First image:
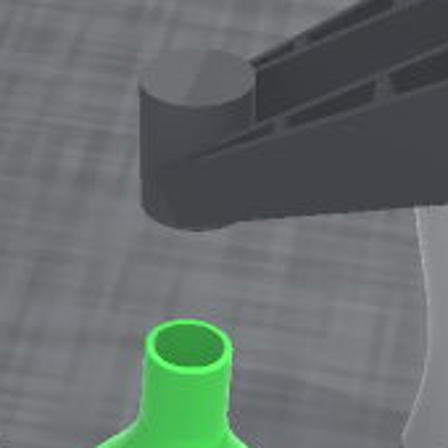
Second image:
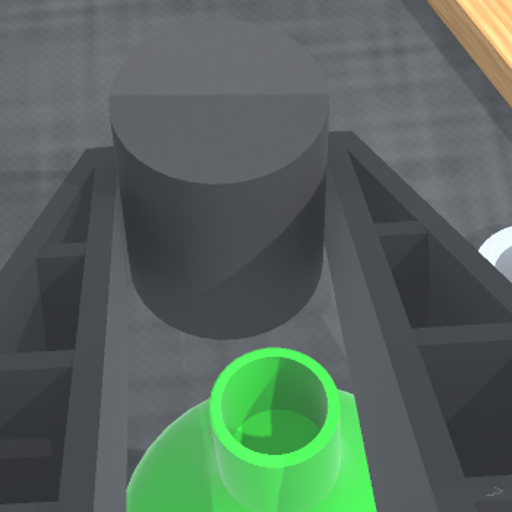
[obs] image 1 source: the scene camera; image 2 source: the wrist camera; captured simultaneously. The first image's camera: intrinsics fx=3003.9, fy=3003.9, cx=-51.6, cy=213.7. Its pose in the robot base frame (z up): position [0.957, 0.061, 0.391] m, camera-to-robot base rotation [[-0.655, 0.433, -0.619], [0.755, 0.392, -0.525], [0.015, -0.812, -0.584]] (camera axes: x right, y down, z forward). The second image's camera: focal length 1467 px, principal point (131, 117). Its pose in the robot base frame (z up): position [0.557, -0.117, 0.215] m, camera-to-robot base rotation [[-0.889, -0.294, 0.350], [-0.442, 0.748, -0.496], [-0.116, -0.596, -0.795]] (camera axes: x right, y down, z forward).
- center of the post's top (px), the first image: (189, 345)

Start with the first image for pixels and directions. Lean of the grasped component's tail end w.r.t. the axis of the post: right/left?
left

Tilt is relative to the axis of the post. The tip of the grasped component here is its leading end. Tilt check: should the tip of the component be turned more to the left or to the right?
left
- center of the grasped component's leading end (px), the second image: (225, 259)
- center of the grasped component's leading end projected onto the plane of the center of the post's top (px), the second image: (244, 406)
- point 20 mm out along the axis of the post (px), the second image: (267, 326)

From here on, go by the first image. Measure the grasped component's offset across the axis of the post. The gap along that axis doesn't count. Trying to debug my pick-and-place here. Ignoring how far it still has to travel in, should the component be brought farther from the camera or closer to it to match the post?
Farther
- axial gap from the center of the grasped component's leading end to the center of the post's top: 35.3 mm
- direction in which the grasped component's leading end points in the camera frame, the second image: [0.08, 0.66, 0.75]
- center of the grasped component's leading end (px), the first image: (197, 201)
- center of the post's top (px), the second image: (274, 404)
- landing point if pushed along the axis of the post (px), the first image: (185, 357)

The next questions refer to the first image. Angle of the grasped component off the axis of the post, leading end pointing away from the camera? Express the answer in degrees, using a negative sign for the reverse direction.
-3

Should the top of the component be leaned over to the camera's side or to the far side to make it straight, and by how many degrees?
To the camera's side, 3 degrees.
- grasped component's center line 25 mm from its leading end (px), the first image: (197, 78)
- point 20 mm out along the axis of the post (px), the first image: (195, 258)

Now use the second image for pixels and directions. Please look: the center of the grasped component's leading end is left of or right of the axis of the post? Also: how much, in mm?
left, 3.7 mm
